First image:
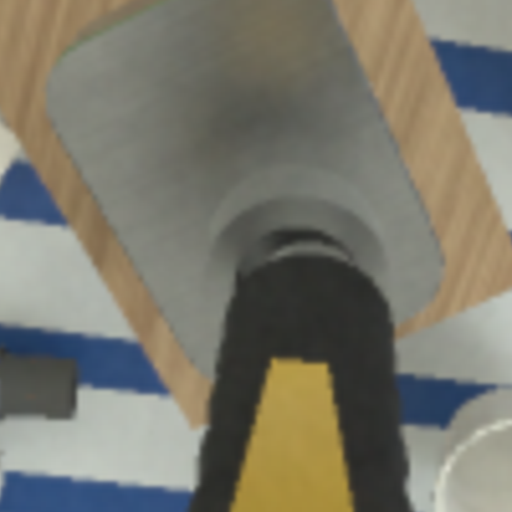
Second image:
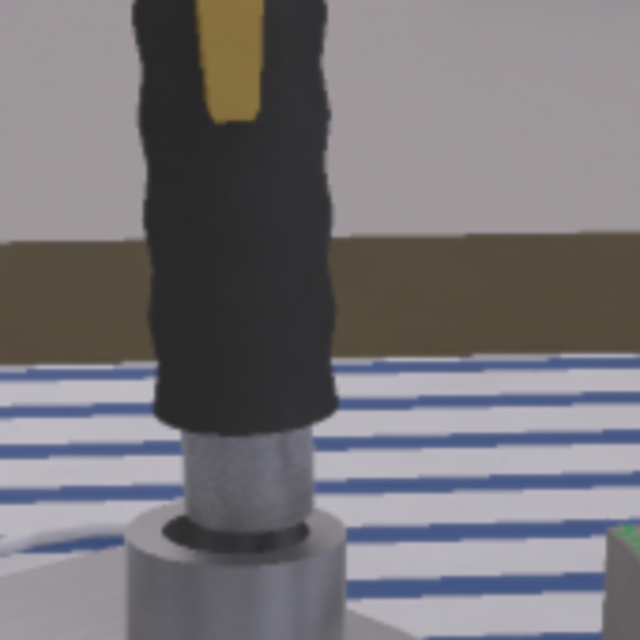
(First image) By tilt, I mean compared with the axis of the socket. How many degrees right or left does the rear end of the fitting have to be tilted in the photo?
3° right.

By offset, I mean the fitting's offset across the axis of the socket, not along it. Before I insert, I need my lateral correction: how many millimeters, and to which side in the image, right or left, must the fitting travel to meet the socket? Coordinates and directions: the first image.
2 mm, left

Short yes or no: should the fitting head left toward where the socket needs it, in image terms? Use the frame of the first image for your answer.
Yes
